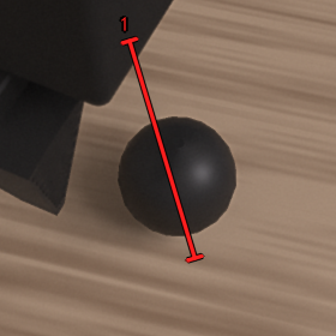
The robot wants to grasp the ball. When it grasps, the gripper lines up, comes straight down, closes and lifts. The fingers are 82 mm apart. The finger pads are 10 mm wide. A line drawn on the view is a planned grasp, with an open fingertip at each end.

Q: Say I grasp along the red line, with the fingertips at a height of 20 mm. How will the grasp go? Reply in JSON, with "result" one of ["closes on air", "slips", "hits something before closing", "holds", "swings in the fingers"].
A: {"result": "holds"}
